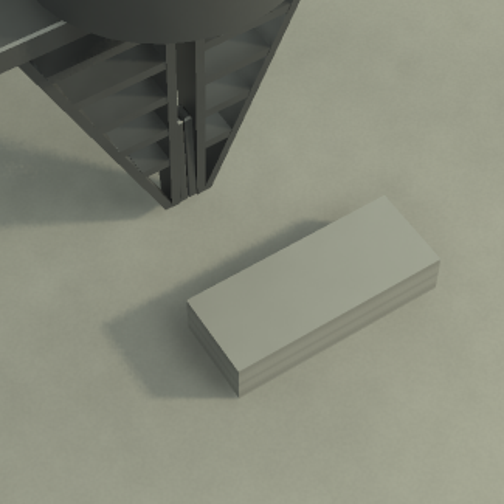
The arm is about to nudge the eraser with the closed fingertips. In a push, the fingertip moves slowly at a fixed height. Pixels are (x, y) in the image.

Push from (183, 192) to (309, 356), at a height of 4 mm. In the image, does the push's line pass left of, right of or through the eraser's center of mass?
Left of it

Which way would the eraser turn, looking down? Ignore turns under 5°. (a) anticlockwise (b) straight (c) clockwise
a
